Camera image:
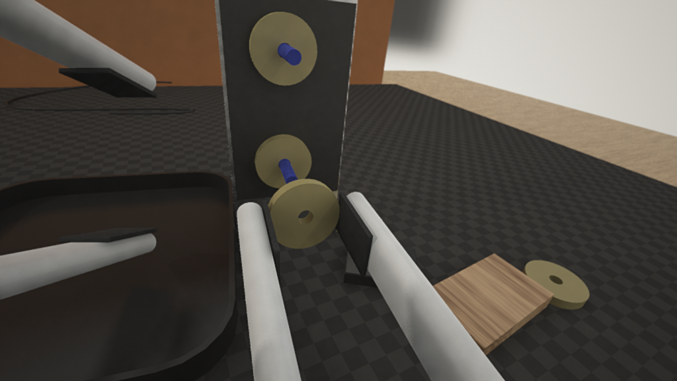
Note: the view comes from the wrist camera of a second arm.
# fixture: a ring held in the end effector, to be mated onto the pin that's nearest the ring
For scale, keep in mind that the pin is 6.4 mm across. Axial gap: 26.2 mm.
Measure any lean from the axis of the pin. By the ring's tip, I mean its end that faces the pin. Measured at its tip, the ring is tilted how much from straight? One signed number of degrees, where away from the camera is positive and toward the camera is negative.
+5°
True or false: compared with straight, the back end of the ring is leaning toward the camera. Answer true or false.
true
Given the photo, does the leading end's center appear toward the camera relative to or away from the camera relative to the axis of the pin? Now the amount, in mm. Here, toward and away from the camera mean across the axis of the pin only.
away, 0.6 mm
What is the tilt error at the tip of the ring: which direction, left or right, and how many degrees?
Left, 4°
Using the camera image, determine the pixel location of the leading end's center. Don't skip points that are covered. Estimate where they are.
(302, 211)
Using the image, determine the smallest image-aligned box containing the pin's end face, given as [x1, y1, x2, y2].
[286, 176, 298, 187]
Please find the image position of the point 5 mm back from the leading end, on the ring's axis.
(305, 216)
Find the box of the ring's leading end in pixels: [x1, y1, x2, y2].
[266, 178, 335, 241]
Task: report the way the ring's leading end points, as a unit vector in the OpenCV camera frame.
[-0.37, -0.40, 0.84]
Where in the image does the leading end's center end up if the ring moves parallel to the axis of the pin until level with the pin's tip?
(290, 183)
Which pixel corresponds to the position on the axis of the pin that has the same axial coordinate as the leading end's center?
(304, 209)
